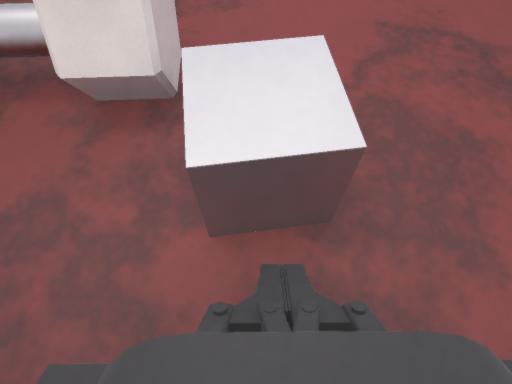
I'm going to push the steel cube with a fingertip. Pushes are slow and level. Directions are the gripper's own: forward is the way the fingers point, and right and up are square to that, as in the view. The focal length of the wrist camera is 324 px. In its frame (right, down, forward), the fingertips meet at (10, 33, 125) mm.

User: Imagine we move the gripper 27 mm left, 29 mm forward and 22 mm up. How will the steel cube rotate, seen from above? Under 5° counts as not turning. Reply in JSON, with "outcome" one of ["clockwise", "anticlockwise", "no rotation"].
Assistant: {"outcome": "clockwise"}

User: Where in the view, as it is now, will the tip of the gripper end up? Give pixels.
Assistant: (217, 194)

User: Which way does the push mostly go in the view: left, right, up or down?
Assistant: up
